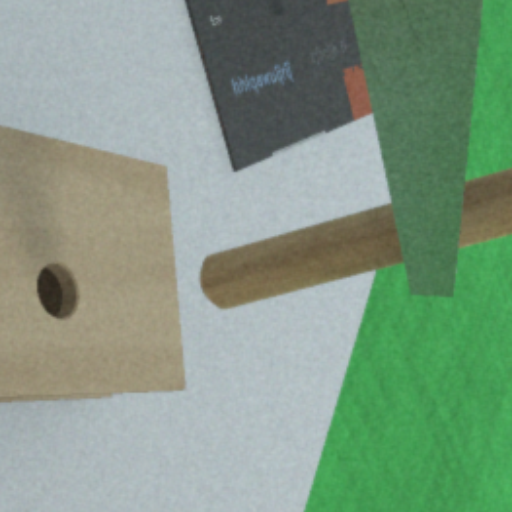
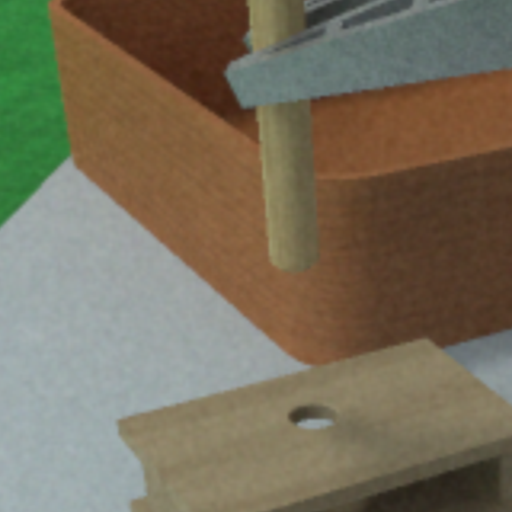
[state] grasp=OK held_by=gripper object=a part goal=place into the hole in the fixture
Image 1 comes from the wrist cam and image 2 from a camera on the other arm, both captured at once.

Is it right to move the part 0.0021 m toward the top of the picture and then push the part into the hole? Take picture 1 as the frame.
Not yet. Tilt the part's tail end 6° toward the bottom of the picture and 4° to the near side, pivoting on its tip. Then make that move, and slide it straight in.
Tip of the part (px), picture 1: (209, 284)
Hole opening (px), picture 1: (58, 290)
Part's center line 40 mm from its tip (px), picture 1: (493, 206)
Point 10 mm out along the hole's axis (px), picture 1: (114, 282)
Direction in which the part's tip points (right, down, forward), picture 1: [-0.91, 0.17, 0.38]
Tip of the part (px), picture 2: (295, 264)
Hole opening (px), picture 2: (314, 415)
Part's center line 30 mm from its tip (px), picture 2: (281, 74)
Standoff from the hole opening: 0.0252 m
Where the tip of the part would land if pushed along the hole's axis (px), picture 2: (305, 410)
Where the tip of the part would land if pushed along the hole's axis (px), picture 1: (62, 305)
